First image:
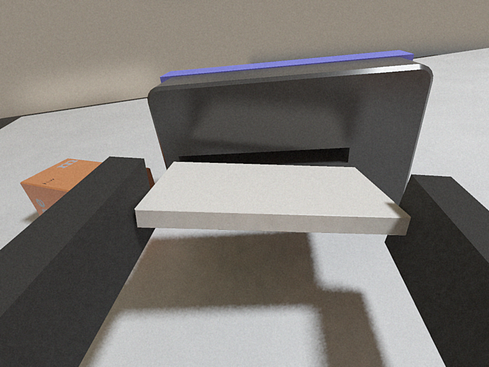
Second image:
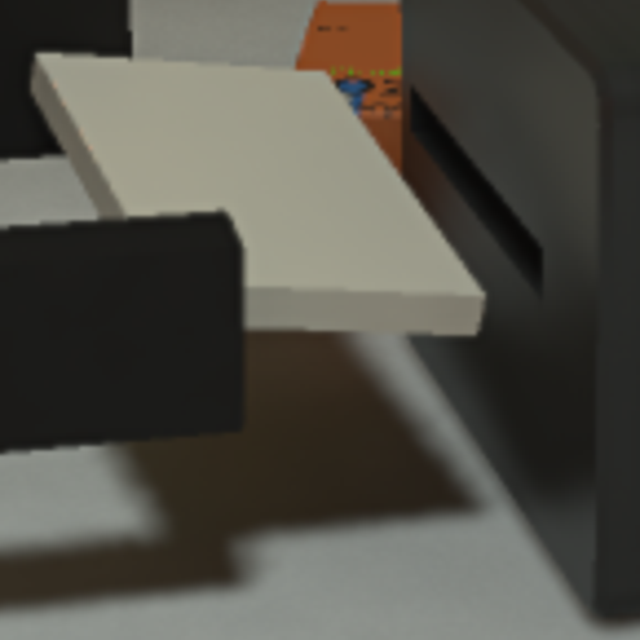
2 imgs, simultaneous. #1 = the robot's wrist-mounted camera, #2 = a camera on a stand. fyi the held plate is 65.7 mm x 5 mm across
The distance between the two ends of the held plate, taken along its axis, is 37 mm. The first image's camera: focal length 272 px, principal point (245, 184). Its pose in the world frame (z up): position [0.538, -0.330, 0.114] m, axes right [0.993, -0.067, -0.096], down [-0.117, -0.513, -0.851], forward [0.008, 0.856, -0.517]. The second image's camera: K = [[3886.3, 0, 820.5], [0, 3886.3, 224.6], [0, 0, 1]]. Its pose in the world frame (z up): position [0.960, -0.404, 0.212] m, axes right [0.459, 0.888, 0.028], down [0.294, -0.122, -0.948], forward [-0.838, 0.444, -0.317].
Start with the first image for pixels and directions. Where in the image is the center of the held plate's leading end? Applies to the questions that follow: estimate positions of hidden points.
(263, 171)

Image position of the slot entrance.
(261, 159)

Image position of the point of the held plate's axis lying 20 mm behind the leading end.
(267, 193)

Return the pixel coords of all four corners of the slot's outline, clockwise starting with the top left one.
(178, 156), (349, 147), (348, 162), (181, 170)

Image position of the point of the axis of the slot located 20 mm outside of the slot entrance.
(258, 186)

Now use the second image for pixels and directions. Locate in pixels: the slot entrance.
(472, 186)

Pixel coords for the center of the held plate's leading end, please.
(398, 196)

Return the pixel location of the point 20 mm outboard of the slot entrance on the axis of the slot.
(309, 198)

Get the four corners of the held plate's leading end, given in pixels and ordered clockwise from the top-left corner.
(326, 71), (487, 295), (478, 336), (319, 108)

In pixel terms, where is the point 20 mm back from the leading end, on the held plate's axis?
(237, 187)

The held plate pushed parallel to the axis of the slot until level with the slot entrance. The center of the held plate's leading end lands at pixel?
(475, 190)

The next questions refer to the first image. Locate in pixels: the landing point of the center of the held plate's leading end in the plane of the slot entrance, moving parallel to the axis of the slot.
(264, 159)

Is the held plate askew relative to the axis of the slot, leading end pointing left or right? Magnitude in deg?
4° left

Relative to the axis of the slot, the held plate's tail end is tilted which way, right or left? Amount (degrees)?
4° right

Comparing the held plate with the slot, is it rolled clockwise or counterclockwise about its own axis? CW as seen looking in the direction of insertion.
Clockwise

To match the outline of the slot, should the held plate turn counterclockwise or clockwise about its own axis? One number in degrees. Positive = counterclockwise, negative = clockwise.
7

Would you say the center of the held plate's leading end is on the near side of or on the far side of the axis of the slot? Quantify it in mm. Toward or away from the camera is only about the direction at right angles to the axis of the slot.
0.1 mm to the near side

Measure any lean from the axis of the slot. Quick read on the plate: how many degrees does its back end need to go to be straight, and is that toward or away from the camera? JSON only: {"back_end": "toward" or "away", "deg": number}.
{"back_end": "away", "deg": 10}

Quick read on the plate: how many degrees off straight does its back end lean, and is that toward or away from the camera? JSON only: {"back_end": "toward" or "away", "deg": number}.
{"back_end": "toward", "deg": 10}
